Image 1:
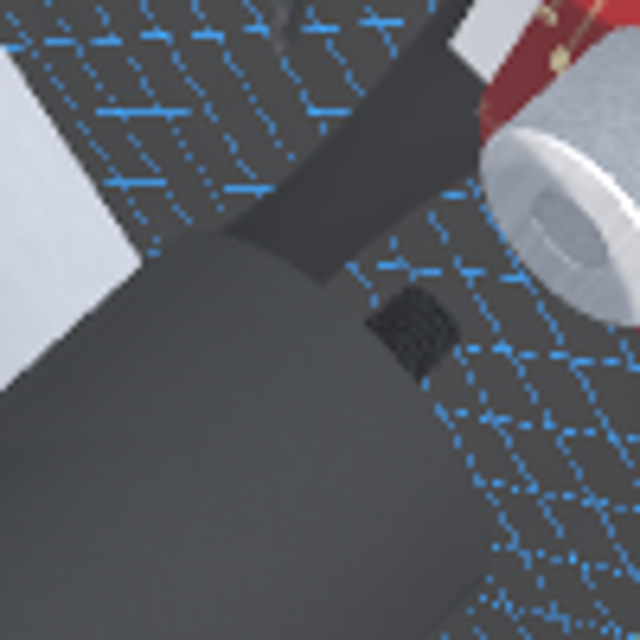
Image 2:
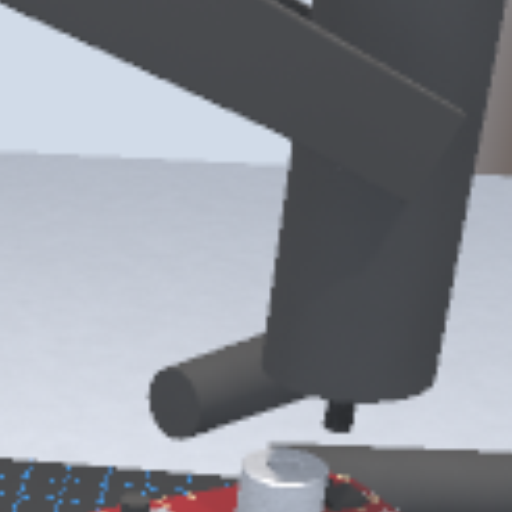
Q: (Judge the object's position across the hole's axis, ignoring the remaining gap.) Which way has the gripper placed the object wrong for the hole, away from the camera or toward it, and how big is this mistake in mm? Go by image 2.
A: Away from the camera, 2.8 mm.
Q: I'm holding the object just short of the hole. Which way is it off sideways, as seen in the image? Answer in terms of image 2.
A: Right.
